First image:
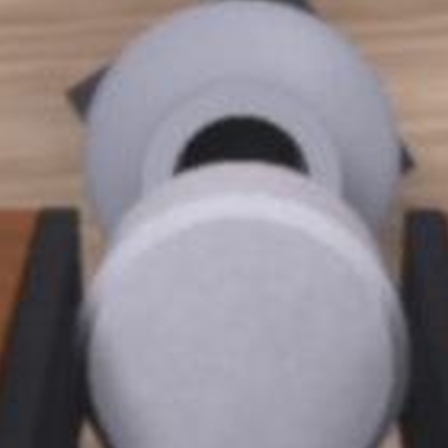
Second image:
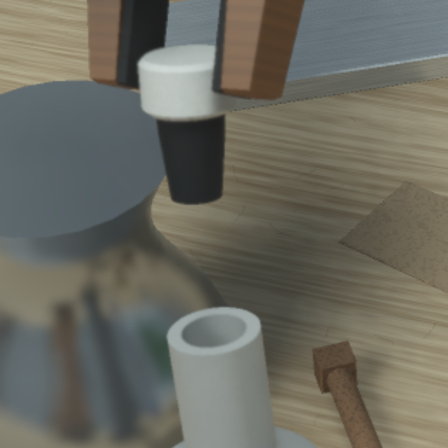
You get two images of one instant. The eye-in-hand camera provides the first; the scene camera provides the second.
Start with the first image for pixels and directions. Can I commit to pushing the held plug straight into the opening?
No. Swing the held plug's tail end 7° up in the image, pivoting on its leading end. Shift the held plug 1 mm up in the image. Then guide it straight in.

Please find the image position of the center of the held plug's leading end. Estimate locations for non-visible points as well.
(241, 233)

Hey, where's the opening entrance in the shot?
(241, 184)

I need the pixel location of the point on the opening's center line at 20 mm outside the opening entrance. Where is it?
(241, 206)

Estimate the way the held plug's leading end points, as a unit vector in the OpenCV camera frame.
[0.01, -0.10, 0.99]

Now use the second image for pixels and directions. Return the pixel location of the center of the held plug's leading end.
(196, 196)

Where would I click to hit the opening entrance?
(213, 330)

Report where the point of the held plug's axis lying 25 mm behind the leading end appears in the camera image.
(187, 71)

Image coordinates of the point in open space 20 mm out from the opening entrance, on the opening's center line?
(200, 243)

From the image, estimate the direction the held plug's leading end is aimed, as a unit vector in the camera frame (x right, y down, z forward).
[0.05, 0.94, 0.33]

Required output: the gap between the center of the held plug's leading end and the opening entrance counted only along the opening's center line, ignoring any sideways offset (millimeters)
30 mm

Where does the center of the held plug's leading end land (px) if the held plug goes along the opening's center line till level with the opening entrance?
(216, 328)

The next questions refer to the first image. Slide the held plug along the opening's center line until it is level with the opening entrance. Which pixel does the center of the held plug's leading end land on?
(241, 195)

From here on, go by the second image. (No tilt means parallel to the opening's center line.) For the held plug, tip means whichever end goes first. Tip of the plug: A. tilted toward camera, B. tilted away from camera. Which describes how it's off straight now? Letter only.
A

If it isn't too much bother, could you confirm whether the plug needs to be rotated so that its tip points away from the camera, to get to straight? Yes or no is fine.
Yes
